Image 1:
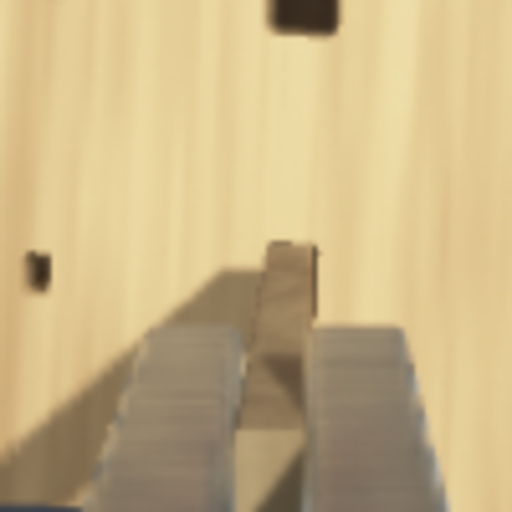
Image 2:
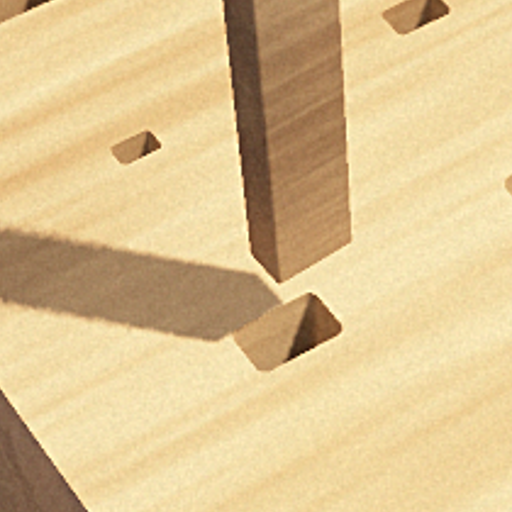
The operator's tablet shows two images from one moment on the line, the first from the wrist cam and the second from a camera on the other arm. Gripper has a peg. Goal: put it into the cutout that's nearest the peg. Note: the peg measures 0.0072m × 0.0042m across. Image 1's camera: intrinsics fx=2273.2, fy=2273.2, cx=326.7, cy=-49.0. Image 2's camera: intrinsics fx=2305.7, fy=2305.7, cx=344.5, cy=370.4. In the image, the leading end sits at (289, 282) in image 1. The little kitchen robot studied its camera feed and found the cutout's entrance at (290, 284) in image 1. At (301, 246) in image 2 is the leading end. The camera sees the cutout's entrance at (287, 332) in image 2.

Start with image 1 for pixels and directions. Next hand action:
Tilt the peg's rear end 2 degrees up in the image, pivoting on its leading end. Roll it 2 degrees clockwise, as seen from its rear end. Shift the peg 2 mm down in the image. Then guide it straight in.

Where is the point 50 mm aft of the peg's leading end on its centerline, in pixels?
(277, 407)

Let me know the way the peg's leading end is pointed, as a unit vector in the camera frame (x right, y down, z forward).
[0.00, -0.03, 1.00]

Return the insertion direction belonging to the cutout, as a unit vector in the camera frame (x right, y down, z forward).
[0.01, 0.01, 1.00]

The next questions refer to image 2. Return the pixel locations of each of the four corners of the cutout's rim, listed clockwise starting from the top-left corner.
(227, 333), (312, 289), (346, 330), (261, 375)

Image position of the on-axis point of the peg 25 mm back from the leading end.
(283, 24)

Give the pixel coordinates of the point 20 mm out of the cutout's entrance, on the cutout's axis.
(279, 167)

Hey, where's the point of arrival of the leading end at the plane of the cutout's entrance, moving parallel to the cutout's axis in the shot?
(304, 324)

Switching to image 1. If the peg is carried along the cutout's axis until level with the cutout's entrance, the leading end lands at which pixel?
(292, 268)

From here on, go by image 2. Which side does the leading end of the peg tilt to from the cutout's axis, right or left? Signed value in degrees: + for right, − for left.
1
